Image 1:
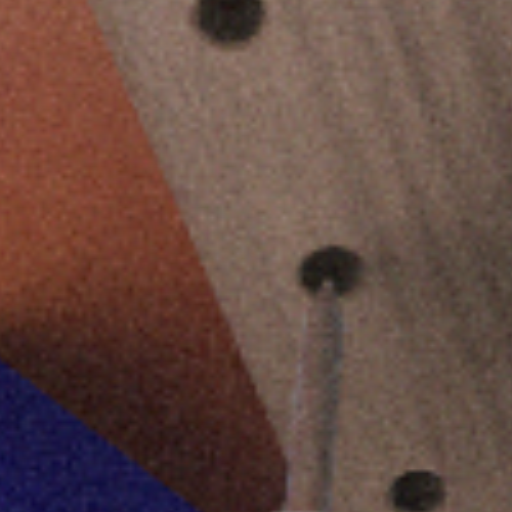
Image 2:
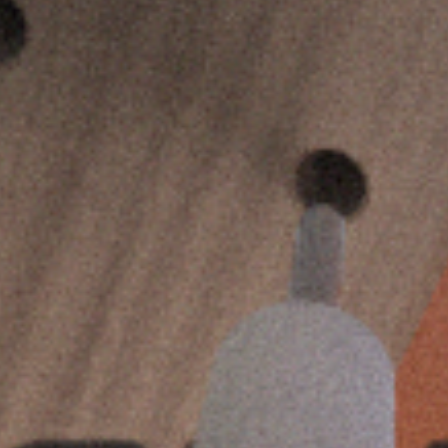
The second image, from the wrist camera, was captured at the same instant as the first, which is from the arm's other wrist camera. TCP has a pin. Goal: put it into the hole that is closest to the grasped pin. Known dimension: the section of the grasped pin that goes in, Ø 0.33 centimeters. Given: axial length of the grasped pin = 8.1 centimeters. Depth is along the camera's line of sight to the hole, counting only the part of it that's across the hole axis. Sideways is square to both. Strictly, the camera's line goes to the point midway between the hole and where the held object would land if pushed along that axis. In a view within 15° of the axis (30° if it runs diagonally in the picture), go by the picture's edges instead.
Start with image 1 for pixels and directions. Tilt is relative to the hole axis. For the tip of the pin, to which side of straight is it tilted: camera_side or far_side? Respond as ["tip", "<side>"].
["tip", "camera_side"]
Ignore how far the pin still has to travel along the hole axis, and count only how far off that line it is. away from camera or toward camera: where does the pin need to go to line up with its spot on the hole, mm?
away from camera, 0.6 mm
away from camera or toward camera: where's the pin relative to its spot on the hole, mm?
toward camera, 0.6 mm
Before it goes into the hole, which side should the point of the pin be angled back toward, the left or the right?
It should be angled back toward the left.
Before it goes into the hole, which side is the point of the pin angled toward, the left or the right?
It's angled toward the right.
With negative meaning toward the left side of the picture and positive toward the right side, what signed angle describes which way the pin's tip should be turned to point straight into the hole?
-4°
